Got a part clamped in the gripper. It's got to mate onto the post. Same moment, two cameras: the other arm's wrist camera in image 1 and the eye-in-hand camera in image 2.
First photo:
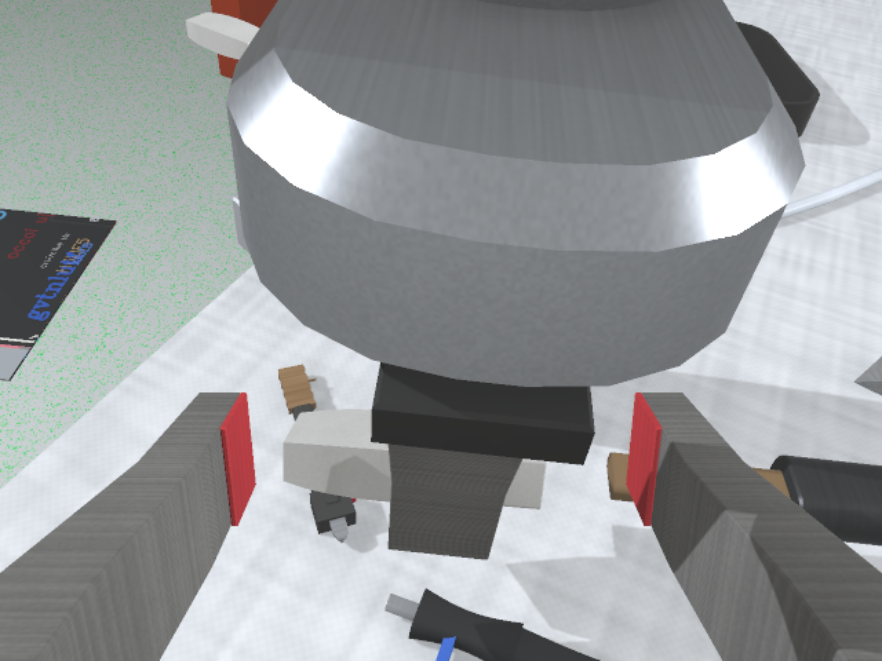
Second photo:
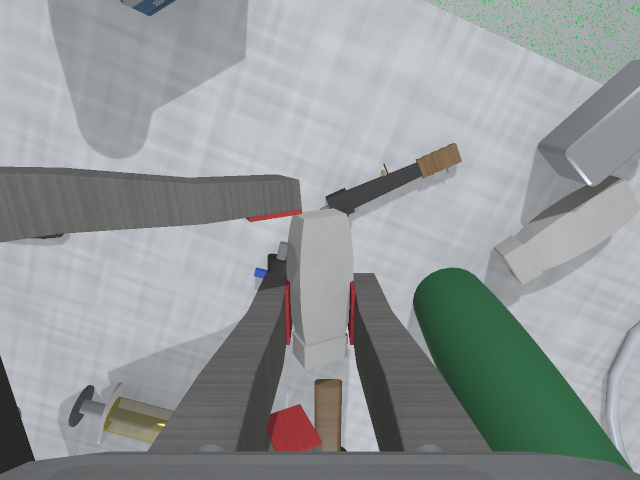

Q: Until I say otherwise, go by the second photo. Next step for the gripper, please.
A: Swing the part's back end 2.2° to the near side, pivoting on its leading end. Roll it 26.2° clockwise, as seen from its back end. Shift the part 3 mm right and 5 mm to the far side. Then guide it straight on.
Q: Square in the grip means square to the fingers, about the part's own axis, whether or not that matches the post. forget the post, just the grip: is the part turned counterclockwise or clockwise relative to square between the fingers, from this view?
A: counterclockwise
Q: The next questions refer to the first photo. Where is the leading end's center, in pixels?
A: (540, 466)
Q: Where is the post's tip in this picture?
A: (611, 475)
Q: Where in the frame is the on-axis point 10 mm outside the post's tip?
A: (568, 470)
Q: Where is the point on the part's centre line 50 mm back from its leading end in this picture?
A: (321, 448)
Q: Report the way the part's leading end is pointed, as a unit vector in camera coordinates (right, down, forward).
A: [1.00, 0.08, -0.02]
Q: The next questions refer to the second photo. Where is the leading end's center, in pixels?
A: (320, 355)
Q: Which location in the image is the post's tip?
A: (328, 383)
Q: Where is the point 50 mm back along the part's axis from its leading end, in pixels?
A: (319, 232)
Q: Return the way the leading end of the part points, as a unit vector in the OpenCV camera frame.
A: [0.00, 0.95, 0.31]
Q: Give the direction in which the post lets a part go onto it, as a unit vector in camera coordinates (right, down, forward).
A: [0.00, 0.94, 0.35]
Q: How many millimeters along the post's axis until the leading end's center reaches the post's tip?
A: 18 mm
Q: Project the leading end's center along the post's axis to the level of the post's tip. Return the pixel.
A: (320, 391)
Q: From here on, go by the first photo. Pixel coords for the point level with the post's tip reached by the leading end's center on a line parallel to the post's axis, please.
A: (617, 474)
